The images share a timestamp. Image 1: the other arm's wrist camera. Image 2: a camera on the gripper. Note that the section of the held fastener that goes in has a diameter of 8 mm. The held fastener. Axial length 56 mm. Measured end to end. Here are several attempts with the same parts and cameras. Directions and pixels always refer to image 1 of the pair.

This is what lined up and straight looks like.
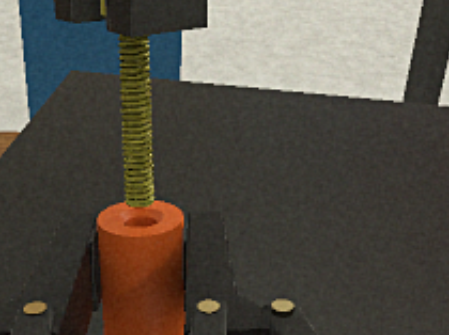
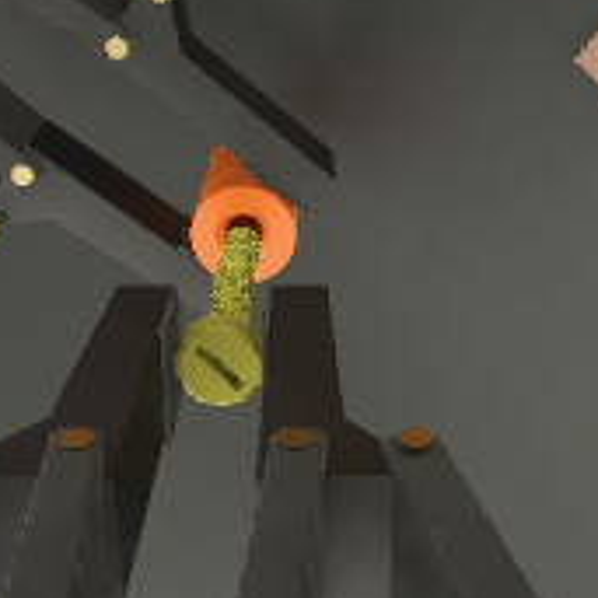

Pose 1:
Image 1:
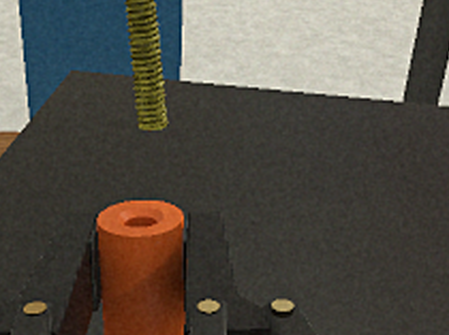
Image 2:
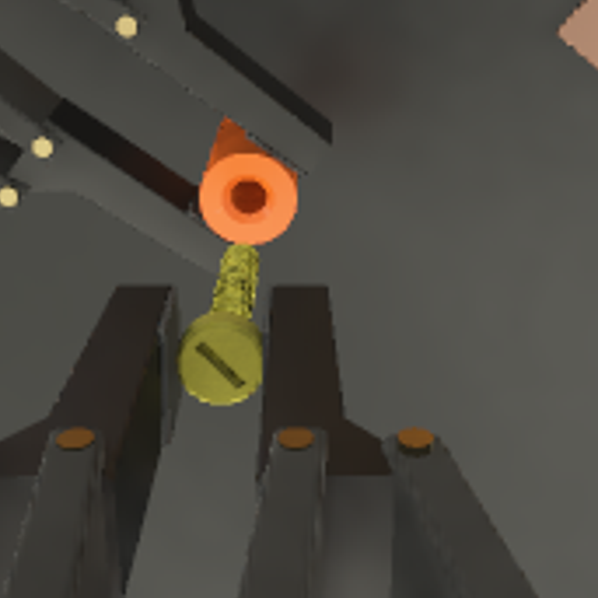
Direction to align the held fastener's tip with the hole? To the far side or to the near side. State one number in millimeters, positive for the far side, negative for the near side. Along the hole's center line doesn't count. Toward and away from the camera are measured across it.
-2.5
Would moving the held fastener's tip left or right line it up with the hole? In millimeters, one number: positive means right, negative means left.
-4.1
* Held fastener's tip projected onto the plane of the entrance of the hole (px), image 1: [155, 212]

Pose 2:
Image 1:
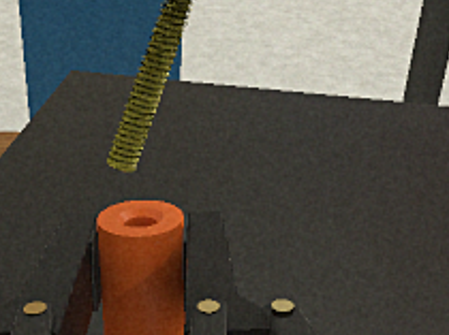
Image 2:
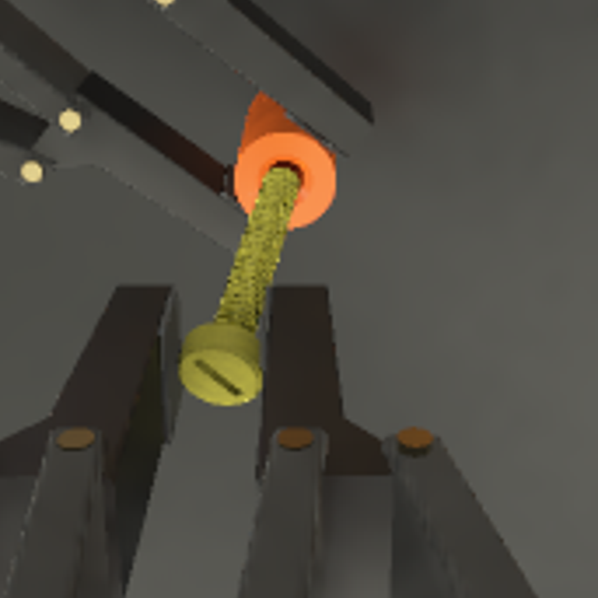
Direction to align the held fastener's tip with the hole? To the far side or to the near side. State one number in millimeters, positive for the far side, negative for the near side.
2.9
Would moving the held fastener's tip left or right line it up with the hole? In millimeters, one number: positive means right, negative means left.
4.6
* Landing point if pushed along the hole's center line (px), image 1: [123, 222]

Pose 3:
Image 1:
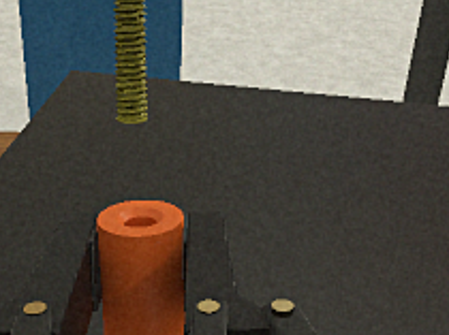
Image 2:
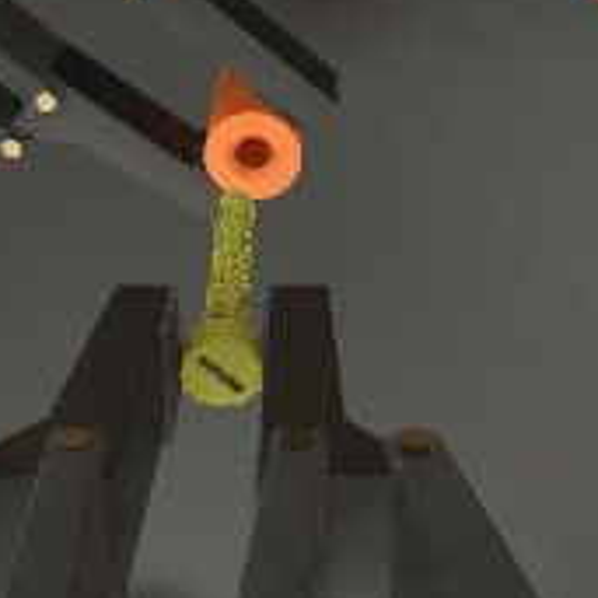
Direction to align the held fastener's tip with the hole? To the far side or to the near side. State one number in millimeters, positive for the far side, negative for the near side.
2.9
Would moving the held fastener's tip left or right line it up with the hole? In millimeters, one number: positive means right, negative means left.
1.2
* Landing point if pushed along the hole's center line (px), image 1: [136, 222]

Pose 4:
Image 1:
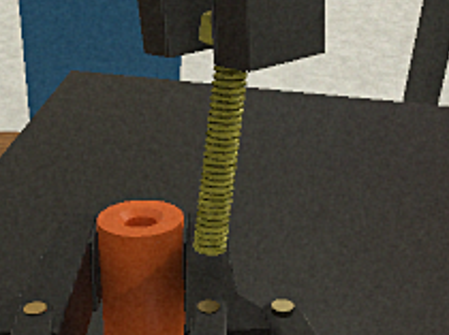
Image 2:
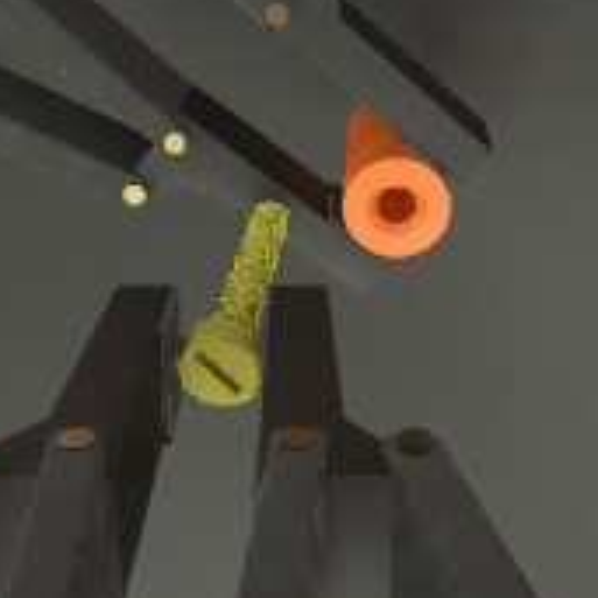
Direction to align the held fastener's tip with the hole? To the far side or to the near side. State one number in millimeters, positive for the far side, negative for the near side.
20.6
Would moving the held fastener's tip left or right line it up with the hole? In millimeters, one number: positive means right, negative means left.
-17.2
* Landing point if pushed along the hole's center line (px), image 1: [209, 251]
